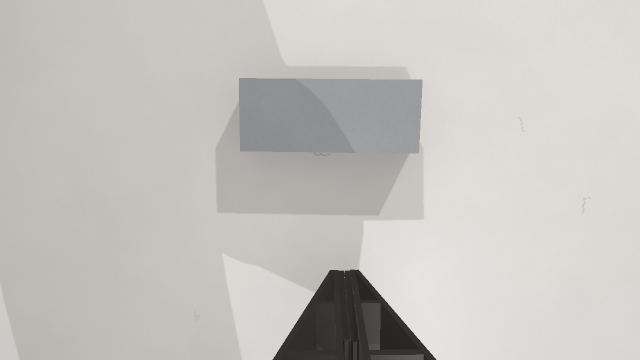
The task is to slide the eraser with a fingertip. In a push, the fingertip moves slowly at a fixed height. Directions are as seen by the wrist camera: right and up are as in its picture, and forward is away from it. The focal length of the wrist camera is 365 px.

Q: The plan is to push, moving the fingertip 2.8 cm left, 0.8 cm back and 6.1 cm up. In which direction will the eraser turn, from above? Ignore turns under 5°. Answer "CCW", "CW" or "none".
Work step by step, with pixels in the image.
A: The push goes from (344, 290) to (265, 121).
In the image, it goes mostly up.
The center of mass is at (329, 116).
The push's line passes left of the center of mass.
Pushing up, left of the center of mass, turns it clockwise.
Answer: CW

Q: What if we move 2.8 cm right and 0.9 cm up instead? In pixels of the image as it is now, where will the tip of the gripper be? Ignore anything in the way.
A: (421, 266)

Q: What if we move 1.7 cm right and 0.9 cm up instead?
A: (390, 265)
